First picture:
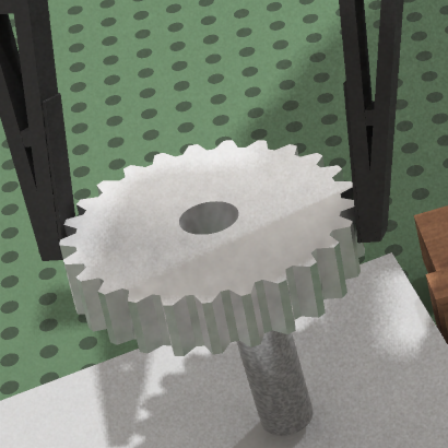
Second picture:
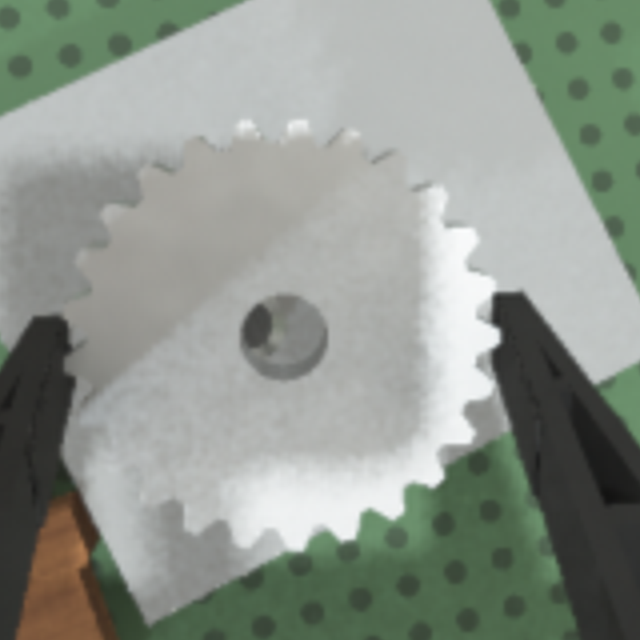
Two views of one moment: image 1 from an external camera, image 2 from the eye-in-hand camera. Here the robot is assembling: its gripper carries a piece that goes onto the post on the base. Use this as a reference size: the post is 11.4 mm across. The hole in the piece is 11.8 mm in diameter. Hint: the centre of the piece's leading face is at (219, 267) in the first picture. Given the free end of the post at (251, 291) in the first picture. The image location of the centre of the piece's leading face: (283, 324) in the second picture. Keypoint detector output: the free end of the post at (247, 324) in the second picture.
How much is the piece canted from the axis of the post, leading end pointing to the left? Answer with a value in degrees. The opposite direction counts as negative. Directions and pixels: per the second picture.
-1

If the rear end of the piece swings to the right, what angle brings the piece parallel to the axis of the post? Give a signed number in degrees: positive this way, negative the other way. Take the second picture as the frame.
1

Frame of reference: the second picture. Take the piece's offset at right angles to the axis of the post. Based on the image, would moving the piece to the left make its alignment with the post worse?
No

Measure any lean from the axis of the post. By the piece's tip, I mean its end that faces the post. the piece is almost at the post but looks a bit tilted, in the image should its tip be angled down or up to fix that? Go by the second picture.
its tip should be angled down.

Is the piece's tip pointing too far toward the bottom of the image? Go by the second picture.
No

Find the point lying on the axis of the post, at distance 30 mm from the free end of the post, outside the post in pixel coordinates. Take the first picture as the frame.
(218, 178)

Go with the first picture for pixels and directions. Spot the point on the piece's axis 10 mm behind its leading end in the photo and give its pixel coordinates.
(210, 225)

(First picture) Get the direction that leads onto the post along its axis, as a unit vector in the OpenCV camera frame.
[0.12, 0.73, 0.67]

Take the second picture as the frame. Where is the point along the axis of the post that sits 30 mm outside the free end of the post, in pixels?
(249, 327)

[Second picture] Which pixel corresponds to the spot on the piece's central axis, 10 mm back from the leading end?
(284, 335)

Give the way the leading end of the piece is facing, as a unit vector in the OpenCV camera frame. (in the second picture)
[-0.10, -0.09, 0.99]

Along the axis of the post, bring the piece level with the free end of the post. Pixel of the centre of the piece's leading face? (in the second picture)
(281, 323)

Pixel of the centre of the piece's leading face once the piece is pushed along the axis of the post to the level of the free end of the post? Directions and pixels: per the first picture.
(226, 292)

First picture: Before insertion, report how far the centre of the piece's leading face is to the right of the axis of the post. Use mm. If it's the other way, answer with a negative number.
-4.7

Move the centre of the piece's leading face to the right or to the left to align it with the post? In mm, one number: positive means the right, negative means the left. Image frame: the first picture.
4.7
